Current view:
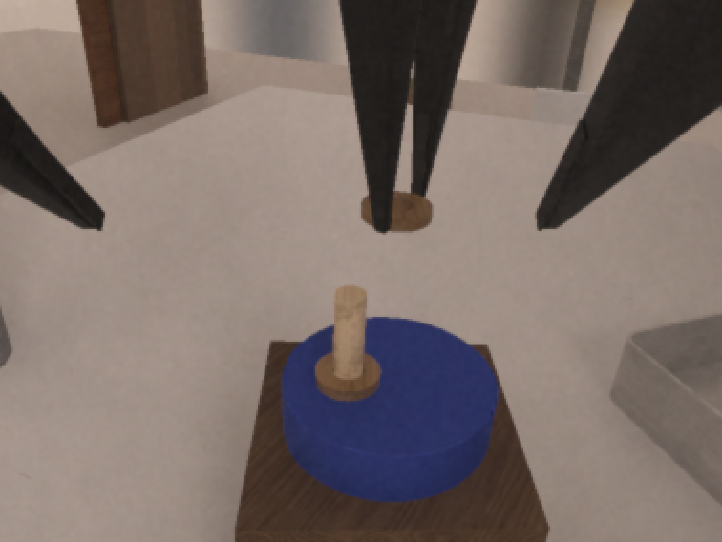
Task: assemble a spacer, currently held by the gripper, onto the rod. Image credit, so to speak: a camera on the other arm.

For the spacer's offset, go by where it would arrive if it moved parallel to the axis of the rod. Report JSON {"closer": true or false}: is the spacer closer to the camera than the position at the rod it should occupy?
{"closer": false}

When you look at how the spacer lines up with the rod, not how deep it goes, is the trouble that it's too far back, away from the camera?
Yes

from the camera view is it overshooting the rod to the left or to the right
to the right
